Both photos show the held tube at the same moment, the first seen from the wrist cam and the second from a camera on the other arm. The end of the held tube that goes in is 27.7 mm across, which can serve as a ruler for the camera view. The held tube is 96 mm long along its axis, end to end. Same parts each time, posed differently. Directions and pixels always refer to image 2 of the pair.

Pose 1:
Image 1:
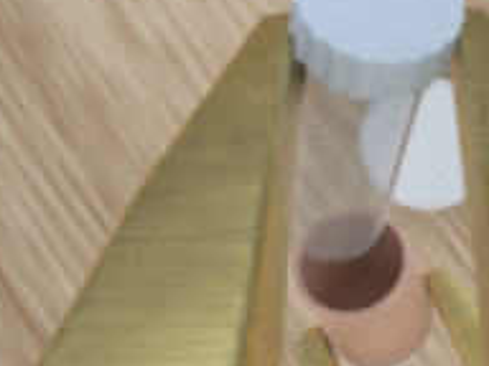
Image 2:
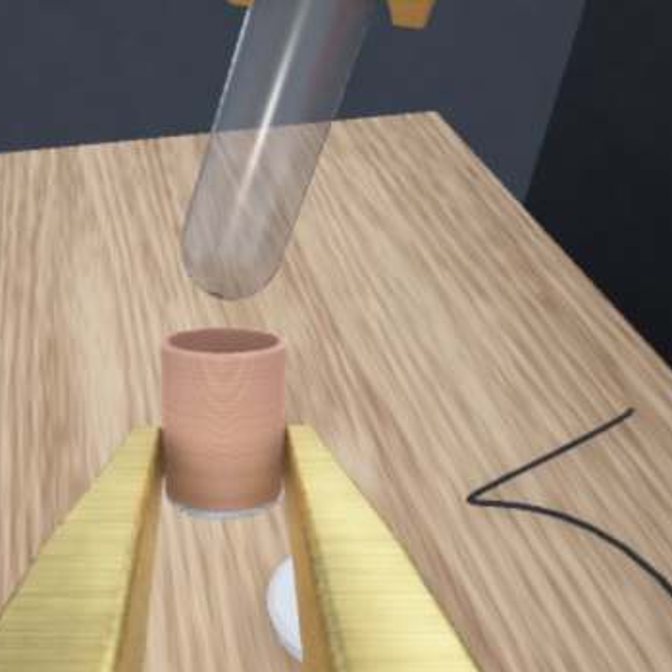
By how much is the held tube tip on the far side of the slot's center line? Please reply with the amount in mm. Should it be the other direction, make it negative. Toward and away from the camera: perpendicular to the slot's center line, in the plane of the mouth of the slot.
4.9

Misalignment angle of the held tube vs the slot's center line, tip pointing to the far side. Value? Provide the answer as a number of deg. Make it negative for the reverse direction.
4.3

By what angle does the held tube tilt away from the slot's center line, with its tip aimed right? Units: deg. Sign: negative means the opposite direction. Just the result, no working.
-18.5

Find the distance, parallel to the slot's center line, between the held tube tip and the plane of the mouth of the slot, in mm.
11.2 mm

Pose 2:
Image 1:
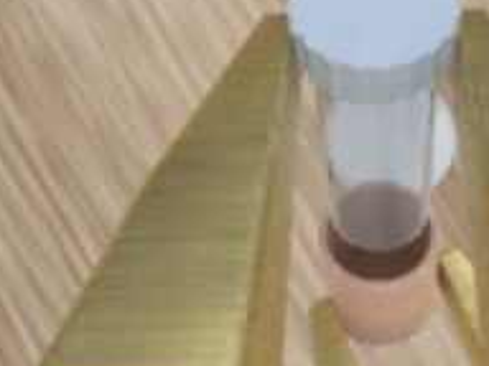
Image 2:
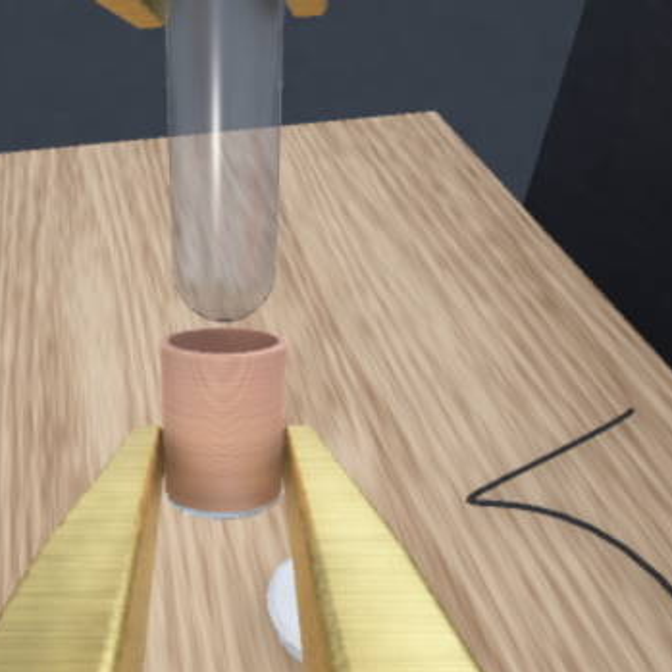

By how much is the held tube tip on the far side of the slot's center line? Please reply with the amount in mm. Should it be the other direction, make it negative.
-0.2

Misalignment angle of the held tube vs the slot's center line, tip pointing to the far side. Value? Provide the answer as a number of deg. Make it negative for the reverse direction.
0.0

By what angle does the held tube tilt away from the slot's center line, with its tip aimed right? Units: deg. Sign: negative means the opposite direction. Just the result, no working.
0.0

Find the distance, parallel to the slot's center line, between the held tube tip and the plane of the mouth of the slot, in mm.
5.3 mm

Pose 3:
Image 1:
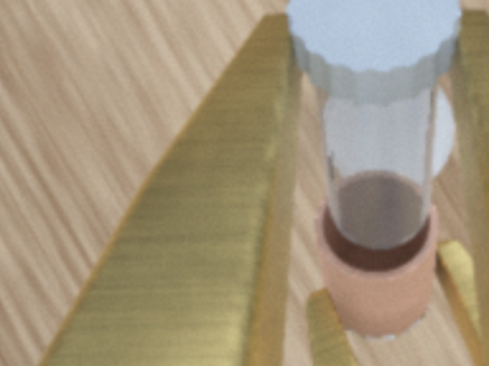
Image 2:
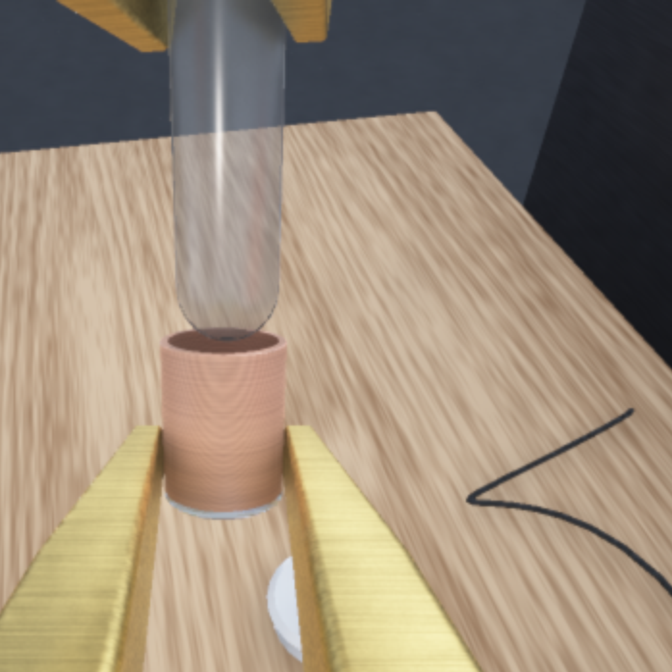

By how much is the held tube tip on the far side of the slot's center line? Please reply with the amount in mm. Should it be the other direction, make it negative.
0.1

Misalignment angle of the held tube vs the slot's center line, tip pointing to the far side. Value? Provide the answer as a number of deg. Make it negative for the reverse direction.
0.3

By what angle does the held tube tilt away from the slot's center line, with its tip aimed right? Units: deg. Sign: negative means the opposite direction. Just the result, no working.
0.2

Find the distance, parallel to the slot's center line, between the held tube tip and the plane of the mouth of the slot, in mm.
0.2 mm

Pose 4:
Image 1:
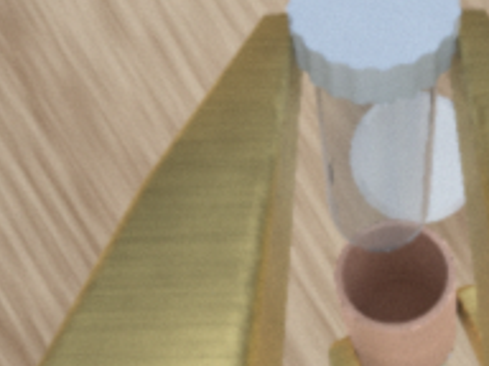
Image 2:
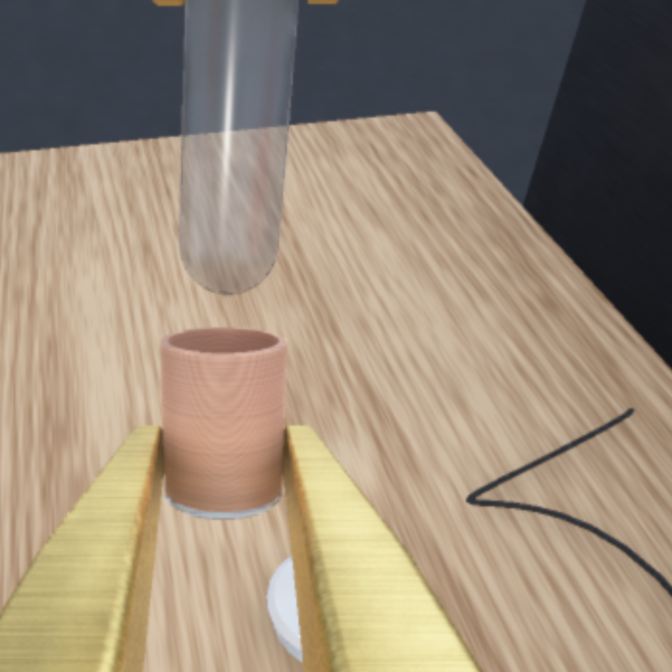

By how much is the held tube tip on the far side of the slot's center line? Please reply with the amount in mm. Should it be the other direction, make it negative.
10.9

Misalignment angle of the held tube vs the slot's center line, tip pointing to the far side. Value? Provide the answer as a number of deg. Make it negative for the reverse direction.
1.0

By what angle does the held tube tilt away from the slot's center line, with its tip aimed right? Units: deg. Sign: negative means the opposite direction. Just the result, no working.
-3.1

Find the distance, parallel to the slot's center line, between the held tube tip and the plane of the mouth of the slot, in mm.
10.7 mm

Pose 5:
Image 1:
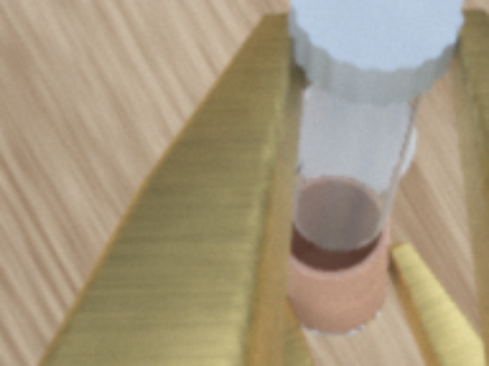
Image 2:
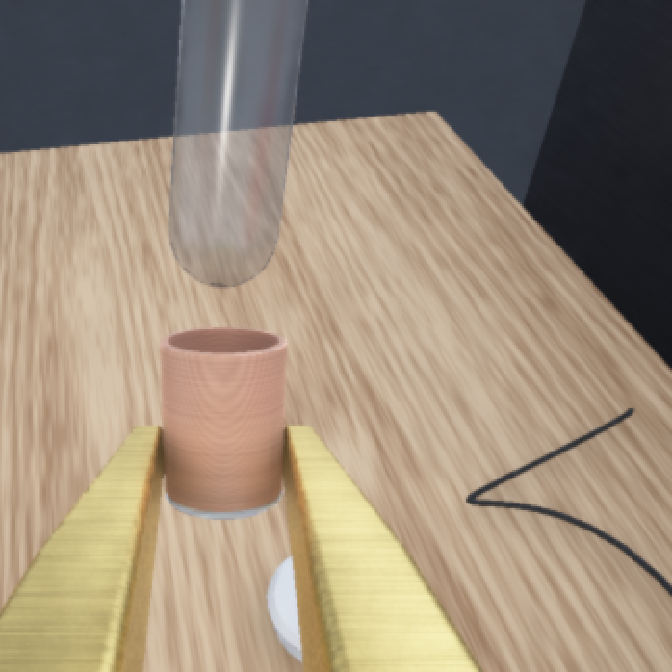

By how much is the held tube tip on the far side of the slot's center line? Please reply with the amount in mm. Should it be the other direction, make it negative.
-7.3

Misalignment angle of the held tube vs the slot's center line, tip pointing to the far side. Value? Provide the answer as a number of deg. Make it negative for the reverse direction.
2.4

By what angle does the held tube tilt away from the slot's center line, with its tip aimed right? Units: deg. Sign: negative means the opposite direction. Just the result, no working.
-5.5

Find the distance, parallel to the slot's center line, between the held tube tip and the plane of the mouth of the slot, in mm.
15.7 mm
